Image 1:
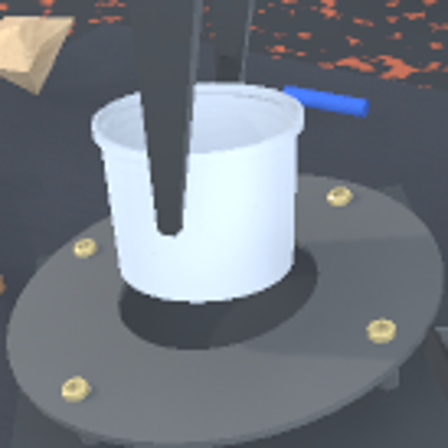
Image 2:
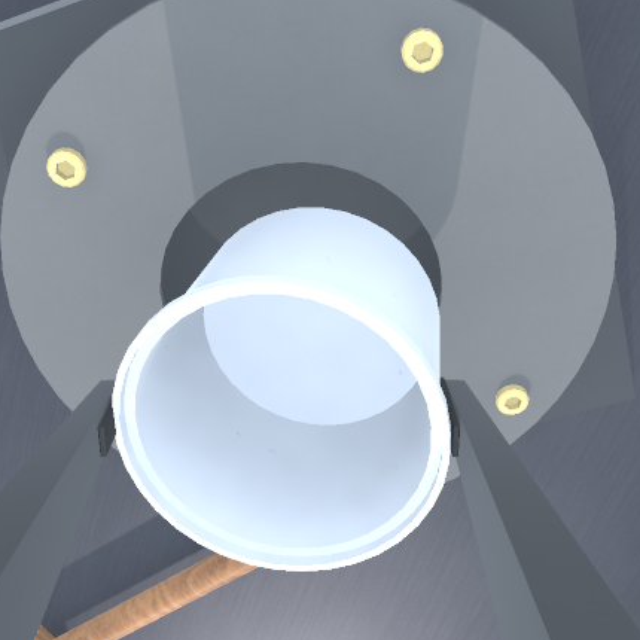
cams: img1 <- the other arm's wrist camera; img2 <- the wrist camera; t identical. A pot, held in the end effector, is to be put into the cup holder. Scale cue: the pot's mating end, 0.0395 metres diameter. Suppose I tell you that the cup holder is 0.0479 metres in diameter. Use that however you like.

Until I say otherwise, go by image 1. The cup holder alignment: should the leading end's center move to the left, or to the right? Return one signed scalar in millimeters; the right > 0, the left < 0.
1.0

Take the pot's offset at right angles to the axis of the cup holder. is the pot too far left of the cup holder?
yes

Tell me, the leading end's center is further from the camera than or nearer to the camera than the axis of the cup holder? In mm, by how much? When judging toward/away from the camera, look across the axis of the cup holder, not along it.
Nearer, 2.6 mm

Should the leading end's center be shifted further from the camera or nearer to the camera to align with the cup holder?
Further

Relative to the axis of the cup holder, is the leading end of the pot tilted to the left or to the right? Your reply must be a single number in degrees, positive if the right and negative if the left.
-9

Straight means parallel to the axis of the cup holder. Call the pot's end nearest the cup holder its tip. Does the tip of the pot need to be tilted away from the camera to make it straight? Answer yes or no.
yes

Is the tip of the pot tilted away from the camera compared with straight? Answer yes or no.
no

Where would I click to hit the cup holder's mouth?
(216, 284)

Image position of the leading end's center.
(206, 259)

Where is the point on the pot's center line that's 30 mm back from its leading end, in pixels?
(198, 134)

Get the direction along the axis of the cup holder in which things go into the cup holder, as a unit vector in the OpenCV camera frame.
[0.20, 0.77, 0.60]

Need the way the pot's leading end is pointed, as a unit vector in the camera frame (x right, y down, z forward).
[0.06, 0.86, 0.51]

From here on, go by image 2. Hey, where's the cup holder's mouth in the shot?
(301, 295)

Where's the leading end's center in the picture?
(317, 324)

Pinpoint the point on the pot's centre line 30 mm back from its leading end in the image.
(283, 422)

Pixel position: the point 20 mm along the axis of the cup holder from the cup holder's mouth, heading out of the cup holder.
(299, 363)

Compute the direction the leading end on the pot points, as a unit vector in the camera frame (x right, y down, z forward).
[0.16, -0.50, 0.85]

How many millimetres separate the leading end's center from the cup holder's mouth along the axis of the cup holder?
9.1 mm

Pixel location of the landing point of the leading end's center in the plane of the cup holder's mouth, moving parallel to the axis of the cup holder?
(317, 295)

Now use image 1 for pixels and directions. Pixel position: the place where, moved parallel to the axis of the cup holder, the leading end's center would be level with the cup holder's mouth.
(214, 291)
